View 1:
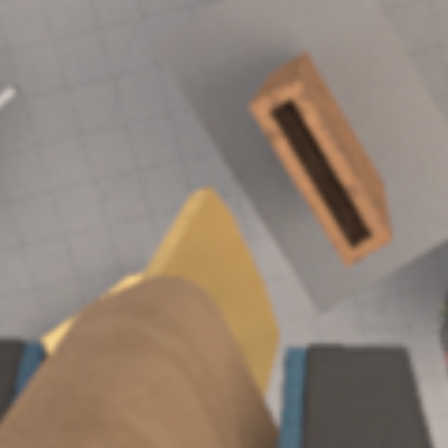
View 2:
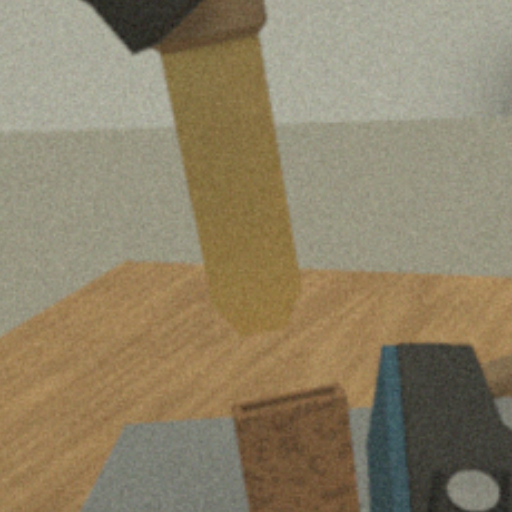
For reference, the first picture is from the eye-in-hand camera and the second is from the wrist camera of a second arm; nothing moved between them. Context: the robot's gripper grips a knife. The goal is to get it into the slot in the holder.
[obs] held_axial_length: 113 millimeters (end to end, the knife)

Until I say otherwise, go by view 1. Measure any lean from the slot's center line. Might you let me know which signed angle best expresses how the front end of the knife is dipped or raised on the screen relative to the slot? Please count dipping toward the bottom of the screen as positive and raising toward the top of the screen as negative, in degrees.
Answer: -3°
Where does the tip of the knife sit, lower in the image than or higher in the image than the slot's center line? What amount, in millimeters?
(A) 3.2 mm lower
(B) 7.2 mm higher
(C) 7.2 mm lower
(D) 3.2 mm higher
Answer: C
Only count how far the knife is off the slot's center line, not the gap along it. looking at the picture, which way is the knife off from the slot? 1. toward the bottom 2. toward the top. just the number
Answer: 1
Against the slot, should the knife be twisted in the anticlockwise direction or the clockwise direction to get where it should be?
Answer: anticlockwise
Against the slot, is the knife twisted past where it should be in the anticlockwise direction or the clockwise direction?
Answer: clockwise
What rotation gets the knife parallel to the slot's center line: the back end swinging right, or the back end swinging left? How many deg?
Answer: right, 2 degrees
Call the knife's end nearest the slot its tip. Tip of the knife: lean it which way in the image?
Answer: Left
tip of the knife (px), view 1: (243, 249)
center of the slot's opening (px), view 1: (322, 174)
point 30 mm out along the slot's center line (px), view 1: (317, 213)
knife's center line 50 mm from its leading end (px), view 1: (193, 379)
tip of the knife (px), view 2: (263, 331)
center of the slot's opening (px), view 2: (288, 399)
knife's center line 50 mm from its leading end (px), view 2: (216, 79)
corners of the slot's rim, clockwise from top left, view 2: (240, 405), (332, 386), (336, 392), (242, 412)
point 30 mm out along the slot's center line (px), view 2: (267, 256)
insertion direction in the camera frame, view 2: [0.15, 0.85, 0.50]
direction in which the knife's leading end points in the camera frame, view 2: [0.19, 0.87, 0.46]
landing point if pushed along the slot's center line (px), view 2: (271, 378)
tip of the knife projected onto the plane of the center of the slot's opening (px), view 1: (248, 233)
